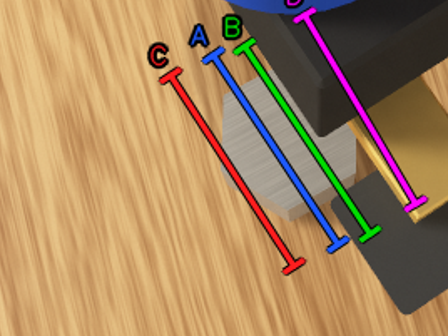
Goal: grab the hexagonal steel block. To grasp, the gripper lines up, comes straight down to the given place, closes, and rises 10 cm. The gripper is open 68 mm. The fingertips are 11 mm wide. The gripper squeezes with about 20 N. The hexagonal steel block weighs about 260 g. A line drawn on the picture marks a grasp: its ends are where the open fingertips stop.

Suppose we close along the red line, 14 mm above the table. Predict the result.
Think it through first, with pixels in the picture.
Open fingertips: (170, 75) and (294, 266)
Way in: clear.
The fingers overlap it by 12 mm from their tips.
They meet a corner or a slope.
That's too steep for friction to hold.
Answer: It slips out as the fingers close.
